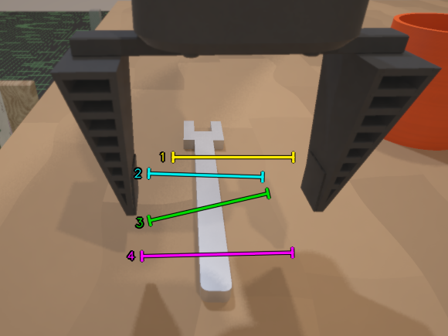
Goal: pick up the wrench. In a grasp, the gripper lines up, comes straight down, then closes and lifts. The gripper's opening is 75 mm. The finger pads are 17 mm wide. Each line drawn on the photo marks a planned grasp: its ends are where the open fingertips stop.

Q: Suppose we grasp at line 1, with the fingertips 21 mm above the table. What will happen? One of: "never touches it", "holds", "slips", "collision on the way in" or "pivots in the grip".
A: never touches it
